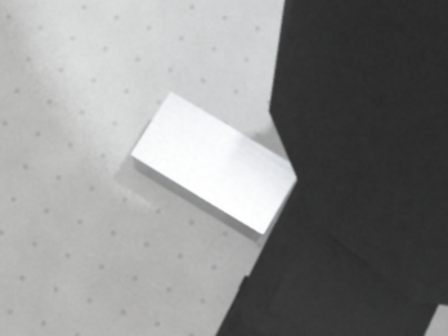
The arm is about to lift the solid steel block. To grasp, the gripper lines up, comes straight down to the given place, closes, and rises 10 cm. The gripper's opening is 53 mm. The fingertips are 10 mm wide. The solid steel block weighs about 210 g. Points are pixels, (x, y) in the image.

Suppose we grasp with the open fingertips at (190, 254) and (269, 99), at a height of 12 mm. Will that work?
Yes
